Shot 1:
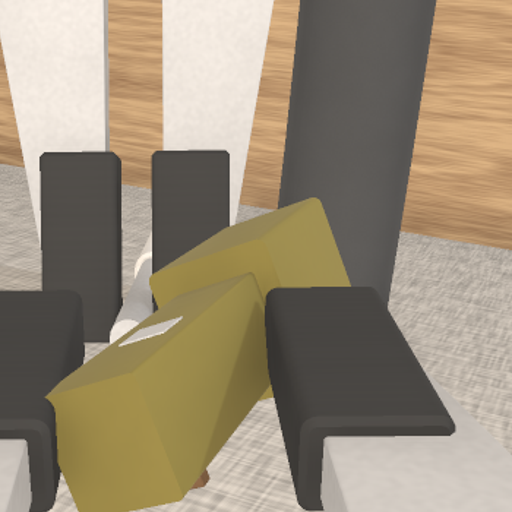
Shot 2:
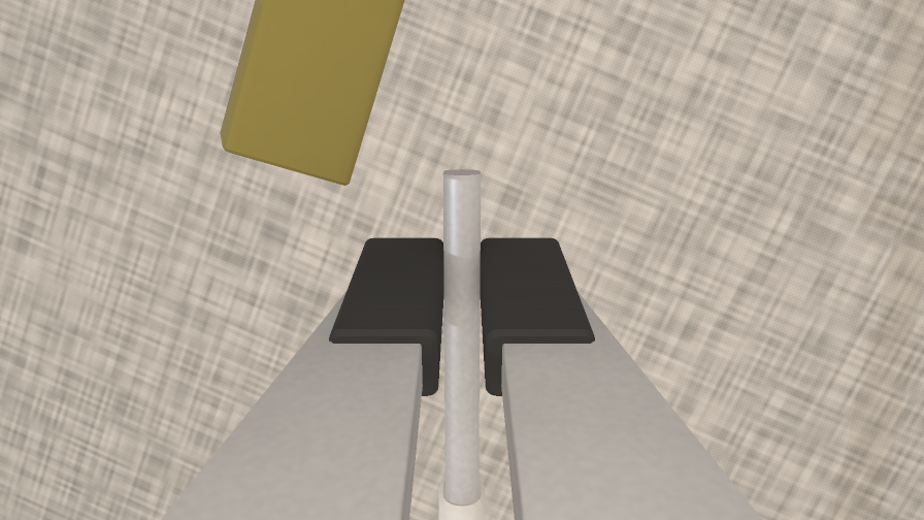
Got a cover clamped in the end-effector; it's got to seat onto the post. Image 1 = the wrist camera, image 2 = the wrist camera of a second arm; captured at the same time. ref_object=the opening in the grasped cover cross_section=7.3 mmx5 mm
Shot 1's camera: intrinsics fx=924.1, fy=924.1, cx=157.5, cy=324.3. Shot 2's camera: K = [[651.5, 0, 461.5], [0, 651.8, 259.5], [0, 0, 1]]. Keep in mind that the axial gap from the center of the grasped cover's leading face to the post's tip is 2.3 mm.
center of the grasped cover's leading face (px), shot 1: [290, 272]
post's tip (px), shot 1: [128, 346]
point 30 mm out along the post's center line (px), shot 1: [96, 435]
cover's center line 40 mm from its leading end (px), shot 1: [159, 398]
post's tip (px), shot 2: [462, 172]
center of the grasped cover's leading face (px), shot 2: [280, 159]
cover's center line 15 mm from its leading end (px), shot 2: [320, 18]
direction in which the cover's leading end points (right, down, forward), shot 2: [-0.32, 0.93, 0.16]
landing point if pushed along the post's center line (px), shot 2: [282, 181]
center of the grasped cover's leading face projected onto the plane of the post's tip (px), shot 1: [289, 268]
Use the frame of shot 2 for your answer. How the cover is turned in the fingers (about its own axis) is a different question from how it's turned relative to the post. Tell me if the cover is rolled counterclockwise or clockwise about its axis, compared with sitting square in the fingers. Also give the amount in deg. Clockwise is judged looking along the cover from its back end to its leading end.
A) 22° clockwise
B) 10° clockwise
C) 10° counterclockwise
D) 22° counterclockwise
D
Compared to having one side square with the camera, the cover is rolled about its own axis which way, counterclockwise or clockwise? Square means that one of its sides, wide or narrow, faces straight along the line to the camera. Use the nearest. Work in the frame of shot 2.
counterclockwise
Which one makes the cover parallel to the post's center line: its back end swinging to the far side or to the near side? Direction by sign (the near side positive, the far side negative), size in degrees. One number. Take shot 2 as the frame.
+1
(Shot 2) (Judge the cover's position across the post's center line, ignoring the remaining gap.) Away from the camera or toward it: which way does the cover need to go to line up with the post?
away
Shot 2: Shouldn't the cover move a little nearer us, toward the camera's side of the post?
No
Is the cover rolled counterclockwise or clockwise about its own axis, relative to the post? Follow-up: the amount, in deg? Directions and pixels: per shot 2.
counterclockwise, 21°
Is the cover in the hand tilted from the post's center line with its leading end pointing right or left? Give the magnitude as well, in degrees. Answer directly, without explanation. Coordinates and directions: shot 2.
left, 19°
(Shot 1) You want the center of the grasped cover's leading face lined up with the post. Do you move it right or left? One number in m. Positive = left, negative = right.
+0.0189
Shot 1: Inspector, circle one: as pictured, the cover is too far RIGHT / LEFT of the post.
Right
